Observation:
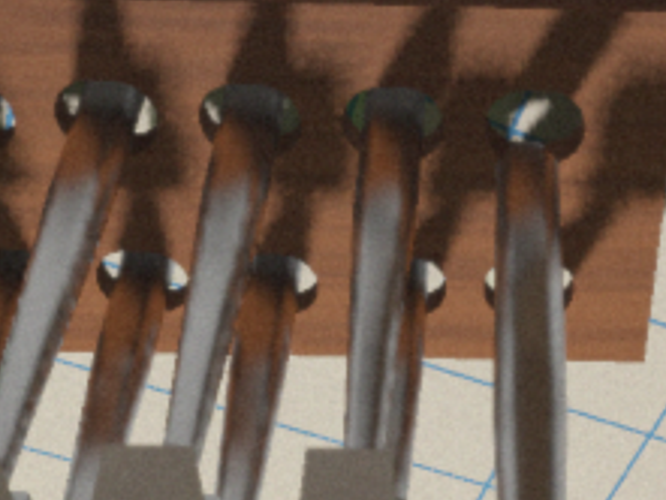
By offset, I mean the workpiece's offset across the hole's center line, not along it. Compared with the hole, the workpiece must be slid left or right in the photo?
Right
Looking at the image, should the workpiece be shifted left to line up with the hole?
No
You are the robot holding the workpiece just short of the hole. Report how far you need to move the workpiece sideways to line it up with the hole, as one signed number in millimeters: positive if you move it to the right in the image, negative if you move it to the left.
+1.2 mm
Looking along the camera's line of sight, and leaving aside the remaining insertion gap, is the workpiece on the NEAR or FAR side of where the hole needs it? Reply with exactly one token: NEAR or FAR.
NEAR
